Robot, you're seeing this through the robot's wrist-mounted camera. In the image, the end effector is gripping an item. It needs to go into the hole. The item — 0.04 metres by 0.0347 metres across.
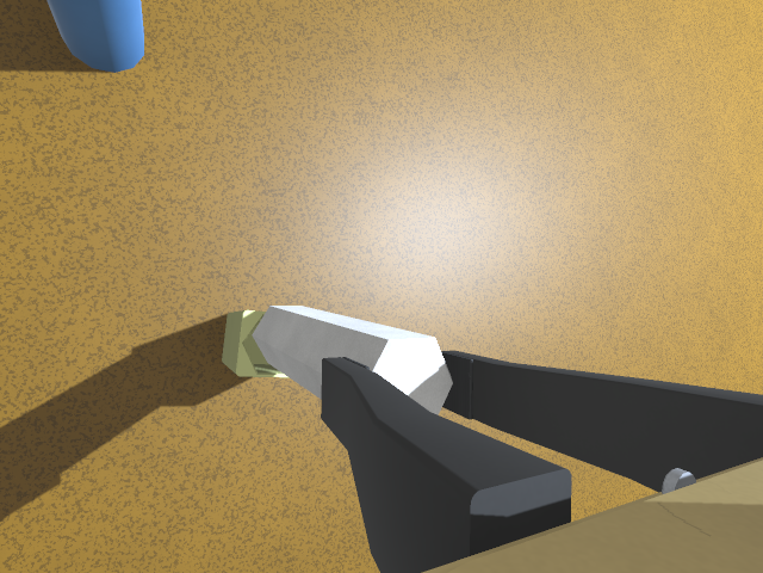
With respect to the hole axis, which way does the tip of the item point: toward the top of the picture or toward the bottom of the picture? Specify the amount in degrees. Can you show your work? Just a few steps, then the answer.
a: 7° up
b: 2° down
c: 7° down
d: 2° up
Tip at [284, 333]
50 mm back along its center line: [316, 347]
If it were straight, that would be at [307, 336]
The difference has a component of 11.3 px toward the bottom of the picture
At about 1.96 px/mm, that's 11.3 / 1.96 = 5.8 mm
Its rear end leans asin(5.8 / 50) = 7° that way, so its tip points toward the top of the picture
Answer: a

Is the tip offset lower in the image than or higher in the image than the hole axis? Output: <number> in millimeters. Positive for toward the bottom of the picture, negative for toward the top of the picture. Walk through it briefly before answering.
Tip at [284, 333], hole at [277, 344]
Gap along the axis ≈ 5.3 mm
Pushed straight in, it lands at [282, 333]
Its miss has a component of 11.6 px toward the top of the picture
Scale that way ≈ 1.6 px/mm
Offset = 11.6 / 1.6 = 7.2 mm
Answer: -7.2

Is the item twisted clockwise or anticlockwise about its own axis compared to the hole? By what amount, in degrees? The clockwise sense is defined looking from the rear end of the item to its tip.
6° anticlockwise

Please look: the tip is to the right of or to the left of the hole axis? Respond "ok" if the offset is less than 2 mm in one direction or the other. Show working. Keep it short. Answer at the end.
Tip at [284, 333], hole at [277, 344]
Gap along the axis ≈ 5.3 mm
Pushed straight in, it lands at [282, 333]
Its miss has a component of 4.4 px to the right
Scale that way ≈ 1.6 px/mm
Offset = 4.4 / 1.6 = 2.8 mm
Answer: Right

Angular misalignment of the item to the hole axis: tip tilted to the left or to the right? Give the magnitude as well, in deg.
6° left
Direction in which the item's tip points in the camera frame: [-0.53, -0.05, 0.84]
